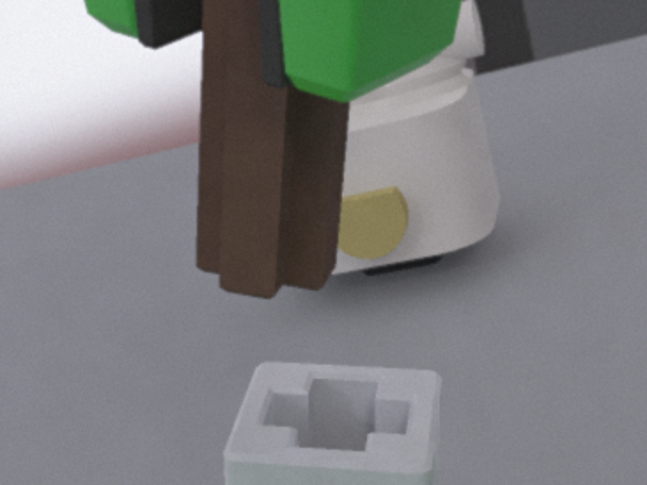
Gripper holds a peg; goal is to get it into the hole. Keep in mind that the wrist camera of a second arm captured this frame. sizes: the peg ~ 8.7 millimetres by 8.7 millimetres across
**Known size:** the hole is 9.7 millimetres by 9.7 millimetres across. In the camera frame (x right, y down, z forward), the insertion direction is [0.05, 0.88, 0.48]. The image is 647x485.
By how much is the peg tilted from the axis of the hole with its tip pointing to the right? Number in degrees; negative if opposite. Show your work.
Tip at (265, 273)
10 mm back along its center line: (274, 129)
If it were straight, that would be at (260, 129)
The difference has a component of 13.3 px to the right
At about 15.75 px/mm, that's 13.3 / 15.75 = 0.8 mm
Its tail end leans asin(0.8 / 10) = 5° that way, so its tip points to the left
Final answer: -5

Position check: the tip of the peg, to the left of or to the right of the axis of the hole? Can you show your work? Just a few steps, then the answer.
Tip at (265, 273), hole at (337, 409)
Gap along the axis ≈ 9.2 mm
Pushed straight in, it lands at (269, 393)
Its miss has a component of 67.0 px to the left
Scale that way ≈ 14.34 px/mm
Offset = 67.0 / 14.34 = 4.7 mm
Final answer: Left

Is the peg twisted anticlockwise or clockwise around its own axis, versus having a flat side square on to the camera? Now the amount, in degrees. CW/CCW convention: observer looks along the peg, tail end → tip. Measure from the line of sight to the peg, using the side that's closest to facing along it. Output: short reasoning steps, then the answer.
Across its tip, its midline runs from (211, 264) to (321, 283)
Square to the camera, that would run from (208, 270) to (323, 276)
So it's rolled about 16° clockwise
Final answer: Clockwise, 16°

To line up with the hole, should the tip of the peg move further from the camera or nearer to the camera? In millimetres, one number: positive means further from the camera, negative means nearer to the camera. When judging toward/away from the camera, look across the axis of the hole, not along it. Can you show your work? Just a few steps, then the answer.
Tip at (265, 273), hole at (337, 409)
Gap along the axis ≈ 9.2 mm
Pushed straight in, it lands at (269, 393)
Its miss has a component of 17.7 px further from the camera
Scale that way ≈ 7.08 px/mm
Offset = 17.7 / 7.08 = 2.5 mm
Final answer: -2.5

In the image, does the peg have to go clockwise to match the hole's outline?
No.

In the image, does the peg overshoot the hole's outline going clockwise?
Yes.
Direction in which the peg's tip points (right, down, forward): [-0.04, 0.88, 0.48]
